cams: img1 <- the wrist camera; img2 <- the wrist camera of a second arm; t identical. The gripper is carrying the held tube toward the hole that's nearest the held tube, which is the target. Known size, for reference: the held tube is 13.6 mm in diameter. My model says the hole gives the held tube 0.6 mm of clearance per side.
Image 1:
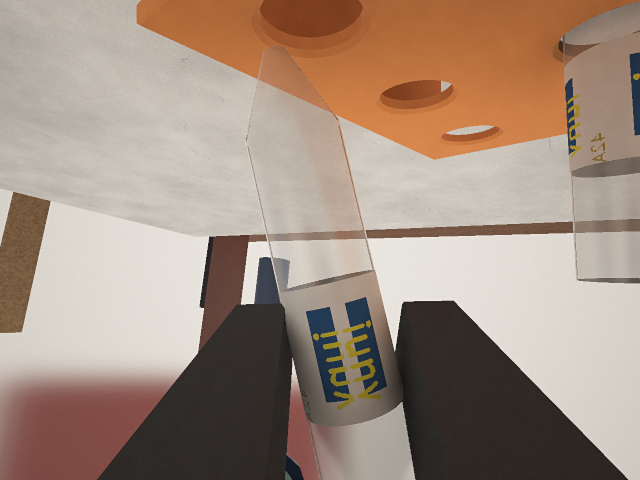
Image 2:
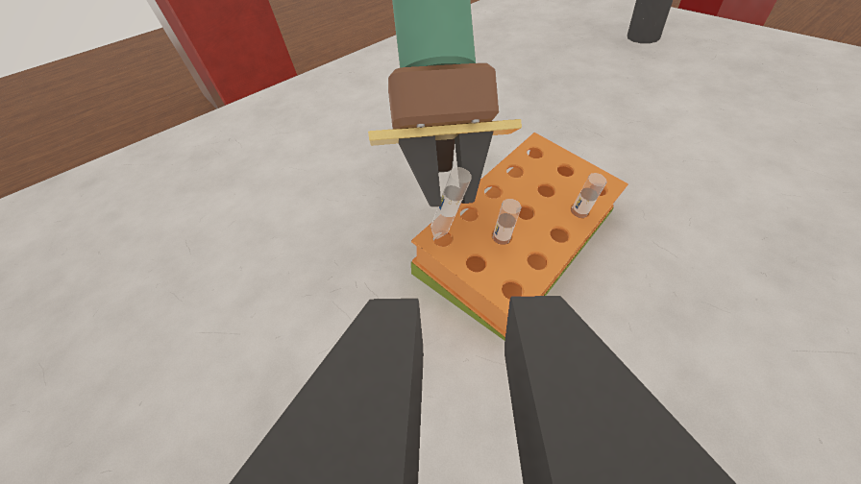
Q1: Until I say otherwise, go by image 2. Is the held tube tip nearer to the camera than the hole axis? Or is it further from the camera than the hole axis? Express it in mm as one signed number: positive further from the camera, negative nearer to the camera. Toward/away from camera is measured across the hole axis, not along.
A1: -2.2
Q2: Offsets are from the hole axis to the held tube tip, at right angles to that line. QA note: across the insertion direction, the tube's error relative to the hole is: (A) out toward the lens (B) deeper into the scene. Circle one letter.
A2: A
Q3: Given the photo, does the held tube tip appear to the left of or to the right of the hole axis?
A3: Left
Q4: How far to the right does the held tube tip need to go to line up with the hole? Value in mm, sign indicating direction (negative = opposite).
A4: 5.1
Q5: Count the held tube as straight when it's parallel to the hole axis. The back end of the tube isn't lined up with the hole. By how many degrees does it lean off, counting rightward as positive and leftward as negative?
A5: +11°
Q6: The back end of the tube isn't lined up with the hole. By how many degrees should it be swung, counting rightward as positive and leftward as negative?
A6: -11°
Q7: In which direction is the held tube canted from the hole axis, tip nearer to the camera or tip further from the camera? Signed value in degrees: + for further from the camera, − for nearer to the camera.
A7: -3
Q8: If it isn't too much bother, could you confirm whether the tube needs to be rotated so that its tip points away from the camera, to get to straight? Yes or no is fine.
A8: Yes
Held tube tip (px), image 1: (274, 52)
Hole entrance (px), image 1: (311, 26)
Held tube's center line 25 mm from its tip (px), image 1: (313, 221)
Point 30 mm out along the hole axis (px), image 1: (315, 238)
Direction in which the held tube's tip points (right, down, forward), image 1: [-0.22, -0.97, 0.06]
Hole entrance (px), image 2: (442, 237)
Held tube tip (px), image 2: (436, 237)
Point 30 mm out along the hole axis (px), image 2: (444, 213)
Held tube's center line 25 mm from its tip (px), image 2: (444, 217)
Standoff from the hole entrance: 3.1 mm
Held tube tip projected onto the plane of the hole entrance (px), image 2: (435, 239)
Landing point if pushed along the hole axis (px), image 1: (273, 32)
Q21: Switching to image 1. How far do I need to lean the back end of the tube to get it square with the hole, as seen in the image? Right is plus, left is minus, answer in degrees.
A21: -12°
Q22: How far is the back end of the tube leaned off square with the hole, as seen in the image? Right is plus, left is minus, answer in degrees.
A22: 12°
